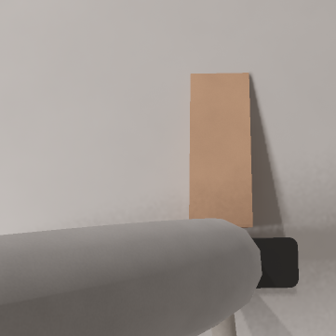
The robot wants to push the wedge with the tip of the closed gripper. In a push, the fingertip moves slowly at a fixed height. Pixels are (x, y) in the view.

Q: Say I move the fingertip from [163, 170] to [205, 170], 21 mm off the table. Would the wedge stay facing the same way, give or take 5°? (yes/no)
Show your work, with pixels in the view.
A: In the view, it goes mostly right.
The center of mass is at [220, 170].
The push's line passes through the center of mass.
Pushing right, through the center of mass, slides it with almost no turn.
Answer: yes
